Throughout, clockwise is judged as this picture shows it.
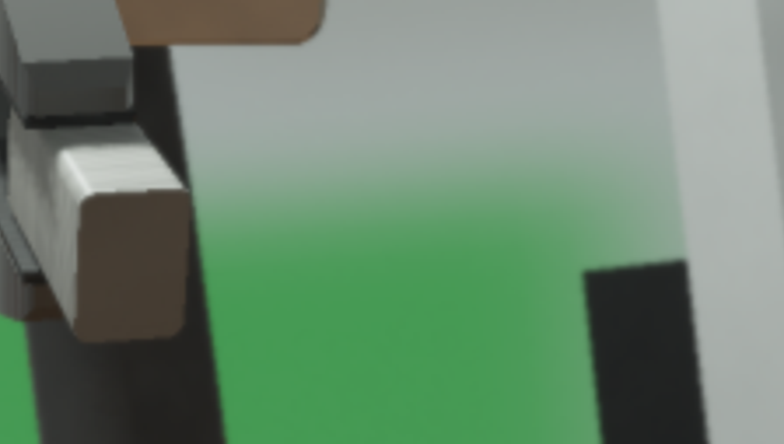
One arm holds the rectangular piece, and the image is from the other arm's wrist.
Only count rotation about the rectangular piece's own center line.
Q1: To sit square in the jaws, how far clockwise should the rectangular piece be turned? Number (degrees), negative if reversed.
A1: -1

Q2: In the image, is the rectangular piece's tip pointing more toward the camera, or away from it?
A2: Toward
